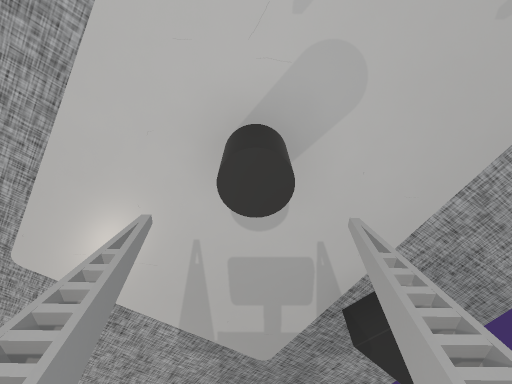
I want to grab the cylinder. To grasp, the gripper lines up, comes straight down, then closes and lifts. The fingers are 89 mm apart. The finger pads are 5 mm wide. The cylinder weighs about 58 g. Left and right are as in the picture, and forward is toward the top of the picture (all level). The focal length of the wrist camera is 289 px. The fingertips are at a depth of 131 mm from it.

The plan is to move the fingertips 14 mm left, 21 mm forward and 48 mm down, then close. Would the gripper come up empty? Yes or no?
Yes
